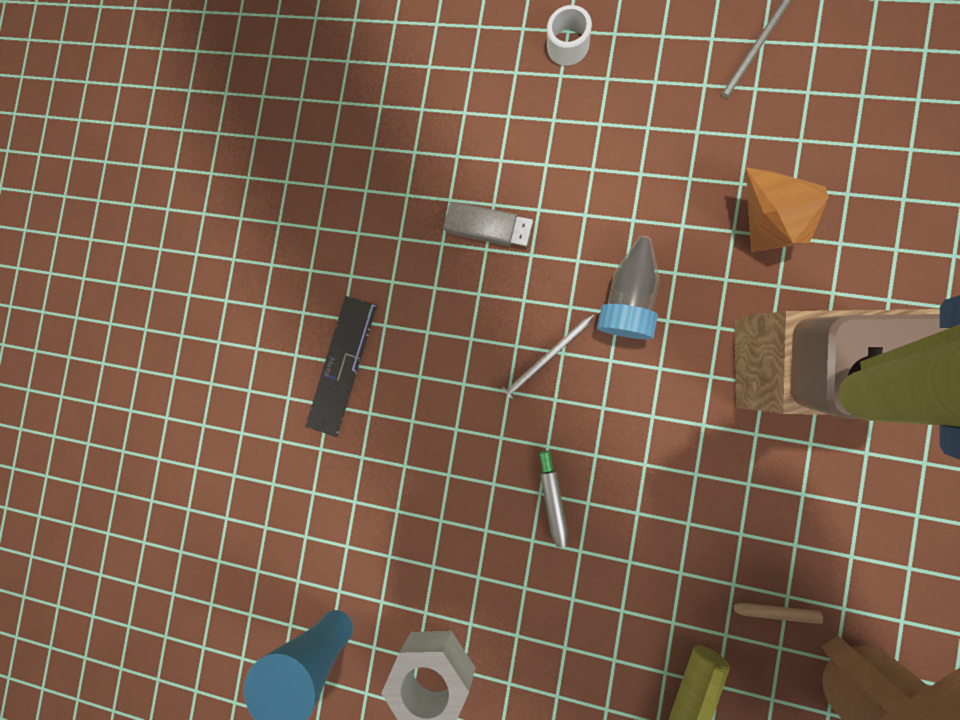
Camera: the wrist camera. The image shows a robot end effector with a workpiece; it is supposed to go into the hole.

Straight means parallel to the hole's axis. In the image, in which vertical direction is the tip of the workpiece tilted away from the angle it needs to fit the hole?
Down

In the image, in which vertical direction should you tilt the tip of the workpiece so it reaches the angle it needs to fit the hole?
Up
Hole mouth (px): (874, 379)
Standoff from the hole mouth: 0.90 cm
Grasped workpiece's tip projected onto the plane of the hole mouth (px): (851, 391)
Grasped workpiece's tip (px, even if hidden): (869, 395)

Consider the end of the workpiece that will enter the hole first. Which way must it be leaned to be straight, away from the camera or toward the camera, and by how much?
Toward the camera, 20°

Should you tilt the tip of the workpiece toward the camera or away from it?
toward
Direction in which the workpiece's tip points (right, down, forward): [0.46, 0.09, 0.88]
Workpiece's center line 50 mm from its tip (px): (926, 388)
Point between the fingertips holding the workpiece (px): (948, 376)

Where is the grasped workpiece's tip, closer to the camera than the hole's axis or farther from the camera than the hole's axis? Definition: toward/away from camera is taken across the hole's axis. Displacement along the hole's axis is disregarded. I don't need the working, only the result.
Closer
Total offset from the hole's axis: 0.79 cm
